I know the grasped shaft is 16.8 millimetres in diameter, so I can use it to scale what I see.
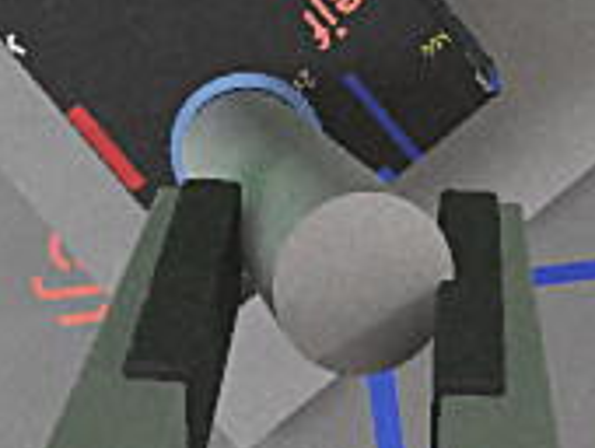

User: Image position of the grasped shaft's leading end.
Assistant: [244, 152]
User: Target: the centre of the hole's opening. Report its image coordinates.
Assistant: [246, 149]
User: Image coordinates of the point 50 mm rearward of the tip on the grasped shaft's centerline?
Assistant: [317, 232]
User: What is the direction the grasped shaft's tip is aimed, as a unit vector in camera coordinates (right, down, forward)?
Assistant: [-0.24, -0.02, 0.97]
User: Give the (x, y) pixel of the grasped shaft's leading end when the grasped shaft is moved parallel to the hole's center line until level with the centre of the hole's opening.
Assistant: [246, 148]
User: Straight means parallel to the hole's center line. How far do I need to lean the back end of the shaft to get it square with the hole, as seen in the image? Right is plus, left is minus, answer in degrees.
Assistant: -15.6°
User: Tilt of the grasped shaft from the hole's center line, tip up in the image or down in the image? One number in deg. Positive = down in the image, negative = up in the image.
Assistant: 1.1
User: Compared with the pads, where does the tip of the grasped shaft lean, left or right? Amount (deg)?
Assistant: Left, 15.6 degrees
